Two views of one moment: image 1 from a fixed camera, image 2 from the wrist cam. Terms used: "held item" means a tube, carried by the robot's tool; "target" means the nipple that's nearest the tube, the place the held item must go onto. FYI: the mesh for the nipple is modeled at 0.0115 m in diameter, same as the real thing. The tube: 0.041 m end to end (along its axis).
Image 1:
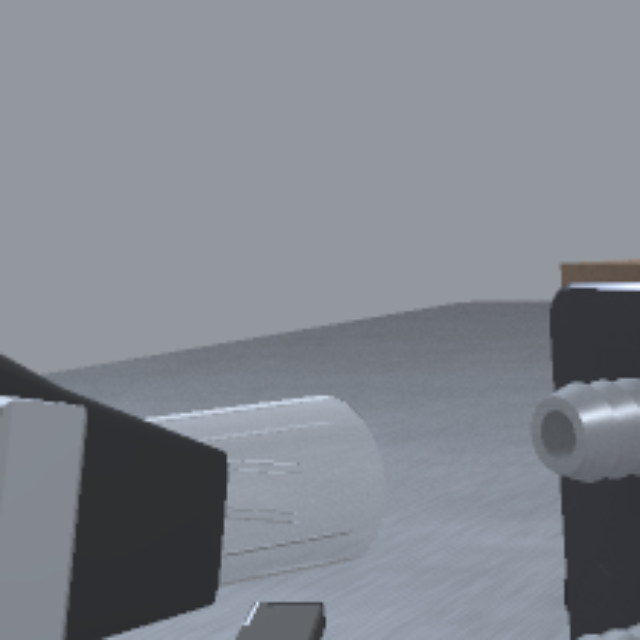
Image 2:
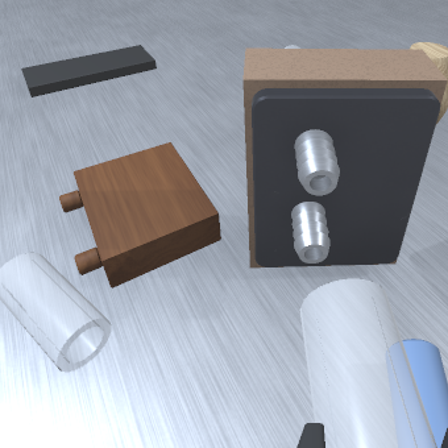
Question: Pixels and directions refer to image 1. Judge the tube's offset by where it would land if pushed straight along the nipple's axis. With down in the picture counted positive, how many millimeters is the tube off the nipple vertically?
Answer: 1.6 mm
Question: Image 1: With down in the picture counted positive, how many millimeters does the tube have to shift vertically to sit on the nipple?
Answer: -1.6 mm
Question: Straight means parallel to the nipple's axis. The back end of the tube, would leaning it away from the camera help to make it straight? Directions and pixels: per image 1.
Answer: Yes
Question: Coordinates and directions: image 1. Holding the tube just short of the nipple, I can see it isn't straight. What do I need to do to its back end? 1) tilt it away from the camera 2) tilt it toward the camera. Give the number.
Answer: 1
